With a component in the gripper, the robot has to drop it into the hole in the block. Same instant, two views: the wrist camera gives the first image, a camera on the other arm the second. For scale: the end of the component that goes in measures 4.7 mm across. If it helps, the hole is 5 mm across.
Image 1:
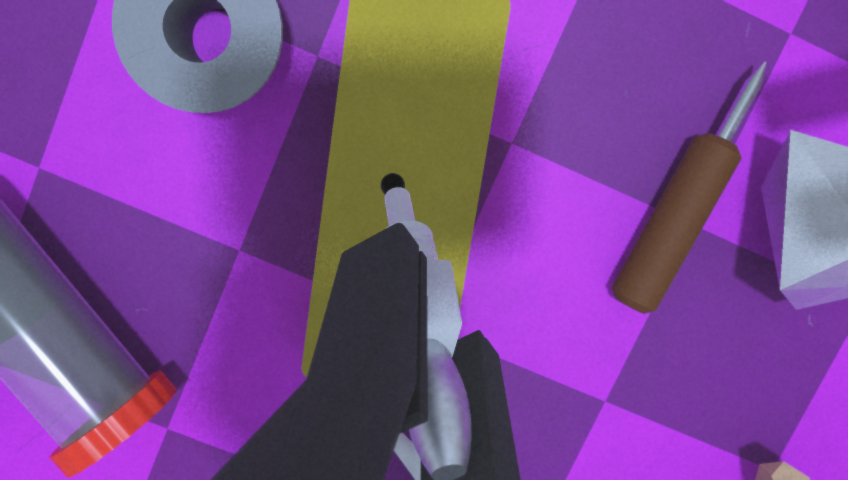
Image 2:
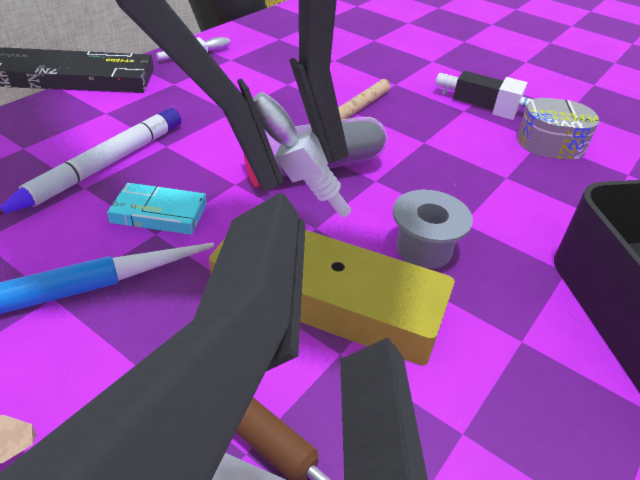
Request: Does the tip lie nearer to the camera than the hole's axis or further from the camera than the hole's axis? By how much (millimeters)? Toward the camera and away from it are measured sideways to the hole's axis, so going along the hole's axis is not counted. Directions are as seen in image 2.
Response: nearer, 1.1 mm
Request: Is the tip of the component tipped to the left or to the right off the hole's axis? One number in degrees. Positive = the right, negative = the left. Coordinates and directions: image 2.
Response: +36
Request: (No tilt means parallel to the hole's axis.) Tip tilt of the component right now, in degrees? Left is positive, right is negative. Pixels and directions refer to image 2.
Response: -36°
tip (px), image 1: [397, 196]
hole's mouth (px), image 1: [392, 185]
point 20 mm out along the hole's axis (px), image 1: [391, 194]
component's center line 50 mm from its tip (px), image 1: [444, 447]
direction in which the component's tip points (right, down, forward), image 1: [-0.15, -0.71, 0.69]
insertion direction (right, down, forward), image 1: [-0.04, -0.17, 0.98]
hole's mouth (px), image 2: [338, 266]
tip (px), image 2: [345, 212]
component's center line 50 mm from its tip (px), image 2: [264, 105]
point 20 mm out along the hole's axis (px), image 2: [342, 228]
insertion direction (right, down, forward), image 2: [-0.07, 0.75, 0.66]
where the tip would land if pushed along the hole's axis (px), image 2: [338, 268]
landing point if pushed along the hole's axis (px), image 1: [397, 182]
